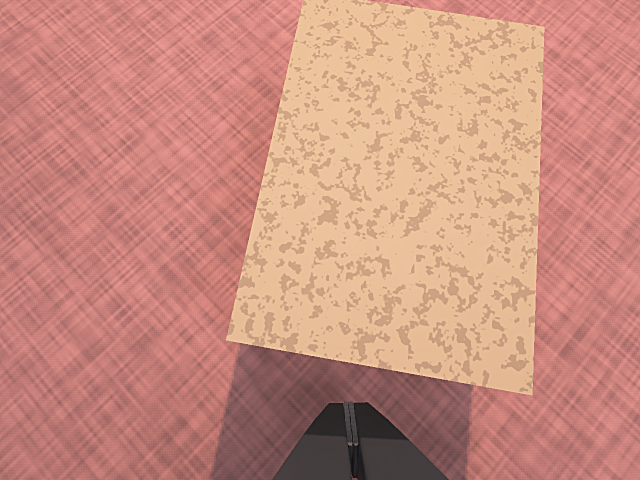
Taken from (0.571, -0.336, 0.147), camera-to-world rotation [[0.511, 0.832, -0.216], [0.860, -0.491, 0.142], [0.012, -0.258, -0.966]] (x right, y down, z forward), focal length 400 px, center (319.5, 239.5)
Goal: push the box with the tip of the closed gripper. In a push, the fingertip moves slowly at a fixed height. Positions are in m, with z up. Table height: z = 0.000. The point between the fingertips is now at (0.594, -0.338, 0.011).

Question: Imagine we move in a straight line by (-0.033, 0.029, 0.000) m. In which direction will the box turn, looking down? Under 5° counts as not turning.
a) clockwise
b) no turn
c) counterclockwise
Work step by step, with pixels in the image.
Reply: The push goes from (347, 417) to (369, 282).
In the image, it goes mostly up.
The center of mass is at (389, 193). Projected to the push's height, it's at (384, 204).
The push's line passes through the center of mass.
Pushing up, through the center of mass, slides it with almost no turn.
Answer: b

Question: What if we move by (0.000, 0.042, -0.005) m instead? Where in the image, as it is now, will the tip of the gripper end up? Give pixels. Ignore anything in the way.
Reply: (452, 346)

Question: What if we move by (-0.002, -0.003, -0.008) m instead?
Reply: (335, 412)
